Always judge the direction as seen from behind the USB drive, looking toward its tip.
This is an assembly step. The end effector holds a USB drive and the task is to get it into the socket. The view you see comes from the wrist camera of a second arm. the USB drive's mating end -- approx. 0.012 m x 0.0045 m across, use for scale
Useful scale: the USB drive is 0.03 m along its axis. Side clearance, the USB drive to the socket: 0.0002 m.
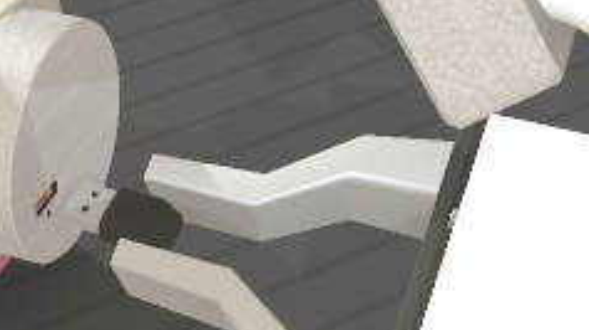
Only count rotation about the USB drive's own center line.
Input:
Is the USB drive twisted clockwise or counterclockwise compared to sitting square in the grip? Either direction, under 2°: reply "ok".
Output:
Clockwise
